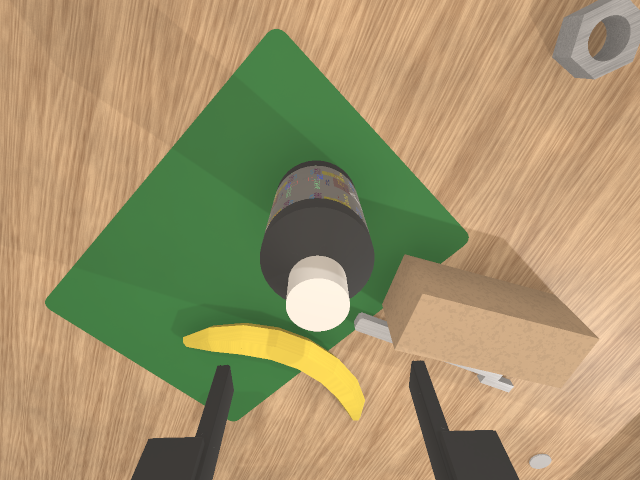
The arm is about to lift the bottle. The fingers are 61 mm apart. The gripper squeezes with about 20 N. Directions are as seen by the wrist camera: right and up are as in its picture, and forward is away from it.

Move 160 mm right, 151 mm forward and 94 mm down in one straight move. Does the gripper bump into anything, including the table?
No
